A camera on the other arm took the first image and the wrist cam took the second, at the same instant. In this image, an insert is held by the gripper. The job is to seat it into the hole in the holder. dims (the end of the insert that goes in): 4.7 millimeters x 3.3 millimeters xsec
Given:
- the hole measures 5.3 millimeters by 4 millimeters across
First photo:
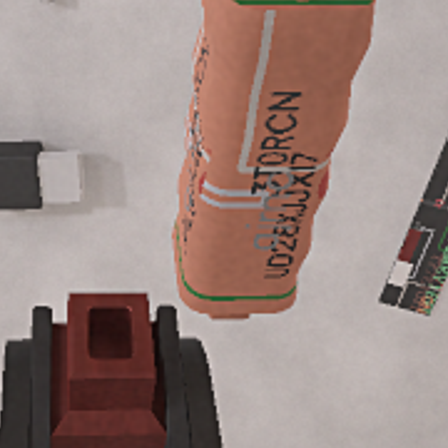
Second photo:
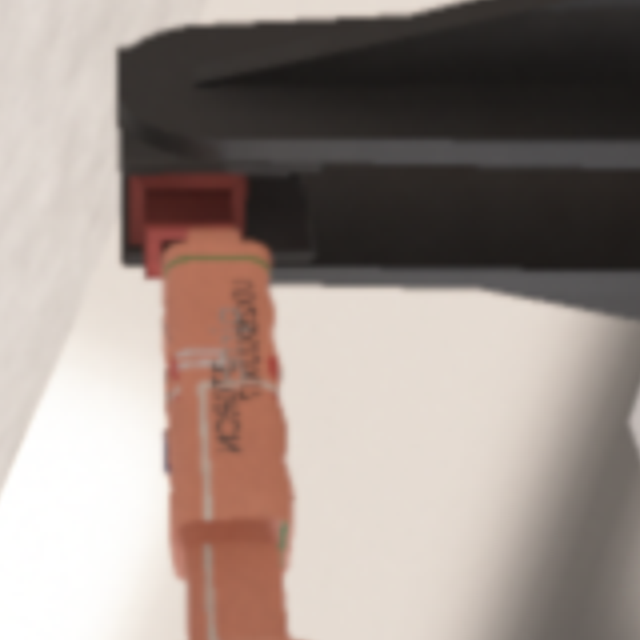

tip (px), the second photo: (212, 242)

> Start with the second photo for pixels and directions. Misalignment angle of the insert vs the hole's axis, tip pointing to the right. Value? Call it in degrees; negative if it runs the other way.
-1

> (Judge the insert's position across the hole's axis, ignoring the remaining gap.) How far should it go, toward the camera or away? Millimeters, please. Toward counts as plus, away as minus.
-9.0 mm

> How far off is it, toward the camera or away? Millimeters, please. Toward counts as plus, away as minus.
+9.0 mm
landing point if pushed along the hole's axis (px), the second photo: (210, 185)
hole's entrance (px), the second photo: (188, 255)
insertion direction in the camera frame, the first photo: [-0.04, 0.76, 0.65]

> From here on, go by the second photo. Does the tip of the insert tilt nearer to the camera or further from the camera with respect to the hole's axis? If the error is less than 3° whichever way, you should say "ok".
ok

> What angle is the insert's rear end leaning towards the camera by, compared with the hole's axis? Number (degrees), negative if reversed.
-2
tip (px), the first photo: (225, 296)
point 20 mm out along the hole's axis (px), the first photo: (124, 181)
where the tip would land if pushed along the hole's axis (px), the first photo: (213, 350)
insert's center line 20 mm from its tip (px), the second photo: (223, 412)
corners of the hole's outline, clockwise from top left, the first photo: (87, 306), (130, 306), (134, 357), (89, 357)
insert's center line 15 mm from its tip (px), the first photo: (249, 176)
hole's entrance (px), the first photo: (110, 331)
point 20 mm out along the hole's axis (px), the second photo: (190, 406)

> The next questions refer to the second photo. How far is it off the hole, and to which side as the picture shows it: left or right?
2.4 mm to the right

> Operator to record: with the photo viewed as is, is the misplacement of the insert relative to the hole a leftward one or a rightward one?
Rightward
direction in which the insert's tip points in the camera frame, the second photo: [-0.08, -0.71, 0.70]
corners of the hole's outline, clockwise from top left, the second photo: (161, 240), (215, 240), (214, 269), (161, 269)

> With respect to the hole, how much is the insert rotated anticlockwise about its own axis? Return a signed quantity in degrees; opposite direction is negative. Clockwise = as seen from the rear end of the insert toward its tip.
-1

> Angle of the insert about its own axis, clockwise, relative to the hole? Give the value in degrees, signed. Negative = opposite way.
1

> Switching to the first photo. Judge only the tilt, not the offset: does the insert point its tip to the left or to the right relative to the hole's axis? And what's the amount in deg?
1° right
